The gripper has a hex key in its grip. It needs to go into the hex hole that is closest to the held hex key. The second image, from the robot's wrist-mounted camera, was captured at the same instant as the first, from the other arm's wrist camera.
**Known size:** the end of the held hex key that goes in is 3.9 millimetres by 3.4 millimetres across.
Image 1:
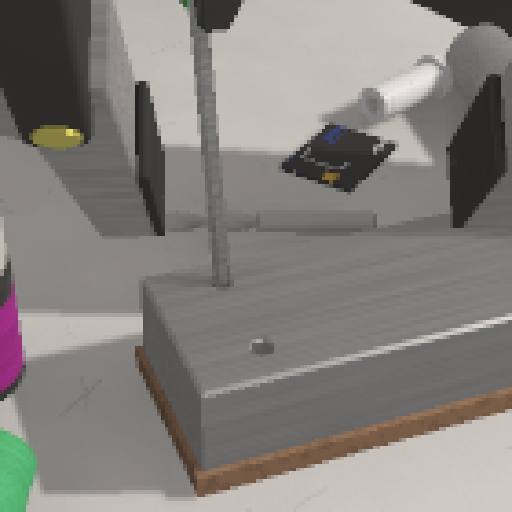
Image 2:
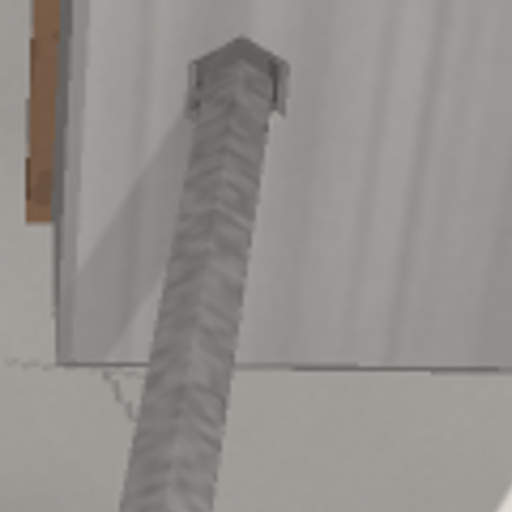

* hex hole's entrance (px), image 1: [222, 282]
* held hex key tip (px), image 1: [222, 280]
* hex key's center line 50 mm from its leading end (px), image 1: [202, 58]
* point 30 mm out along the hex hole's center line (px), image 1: [222, 162]
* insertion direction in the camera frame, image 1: [-0.01, 0.81, 0.59]
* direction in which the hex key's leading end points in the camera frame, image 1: [0.07, 0.87, 0.48]
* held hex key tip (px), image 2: [238, 94]
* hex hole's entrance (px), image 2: [237, 91]
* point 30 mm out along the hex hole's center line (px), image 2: [294, 406]
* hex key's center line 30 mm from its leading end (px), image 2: [181, 425]
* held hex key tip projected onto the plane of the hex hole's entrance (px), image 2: [237, 91]
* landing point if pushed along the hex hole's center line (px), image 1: [222, 282]

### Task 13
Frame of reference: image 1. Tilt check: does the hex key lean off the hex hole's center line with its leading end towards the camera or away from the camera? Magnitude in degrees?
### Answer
towards, 7°

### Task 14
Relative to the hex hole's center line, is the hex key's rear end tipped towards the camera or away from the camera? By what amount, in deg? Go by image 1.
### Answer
away, 7°
